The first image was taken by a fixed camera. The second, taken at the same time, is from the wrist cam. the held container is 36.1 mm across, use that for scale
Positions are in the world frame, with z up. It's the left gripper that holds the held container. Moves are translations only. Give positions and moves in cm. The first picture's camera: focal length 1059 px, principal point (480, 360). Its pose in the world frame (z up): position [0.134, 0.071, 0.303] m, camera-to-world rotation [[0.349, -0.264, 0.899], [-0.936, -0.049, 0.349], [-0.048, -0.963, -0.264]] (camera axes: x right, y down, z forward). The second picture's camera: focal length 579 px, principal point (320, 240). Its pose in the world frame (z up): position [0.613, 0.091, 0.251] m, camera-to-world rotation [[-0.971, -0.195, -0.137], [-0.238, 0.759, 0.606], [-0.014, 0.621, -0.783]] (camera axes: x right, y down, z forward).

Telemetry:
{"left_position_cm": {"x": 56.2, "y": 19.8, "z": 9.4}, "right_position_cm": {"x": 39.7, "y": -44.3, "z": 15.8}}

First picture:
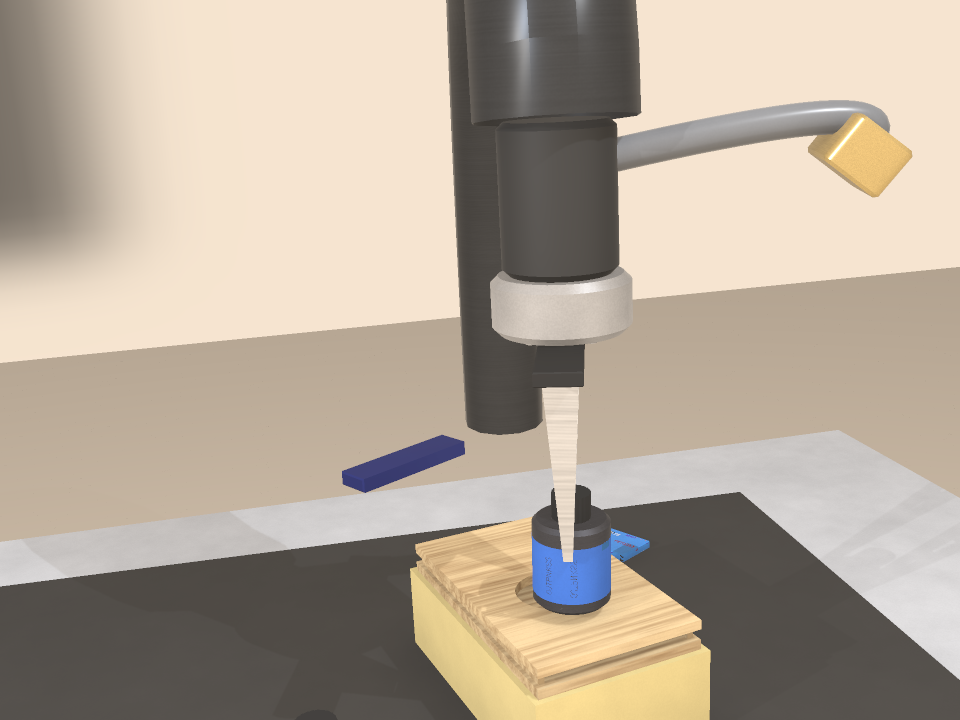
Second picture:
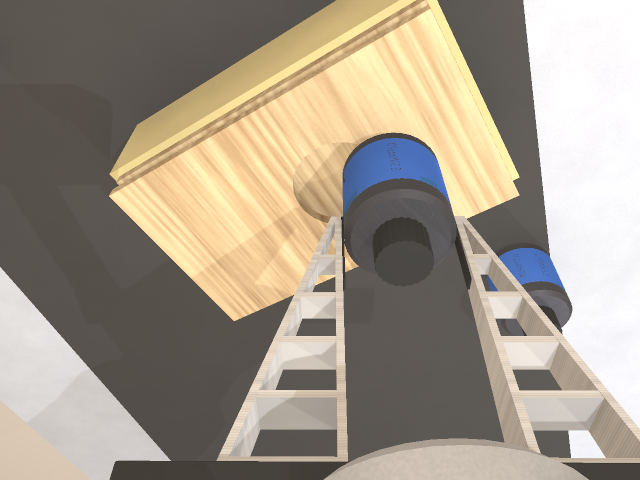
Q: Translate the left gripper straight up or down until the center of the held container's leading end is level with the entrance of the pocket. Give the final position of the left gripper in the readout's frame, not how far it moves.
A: {"x": 56.2, "y": 19.8, "z": 8.9}
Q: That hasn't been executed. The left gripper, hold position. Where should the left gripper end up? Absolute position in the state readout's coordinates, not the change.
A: {"x": 56.2, "y": 19.8, "z": 9.4}
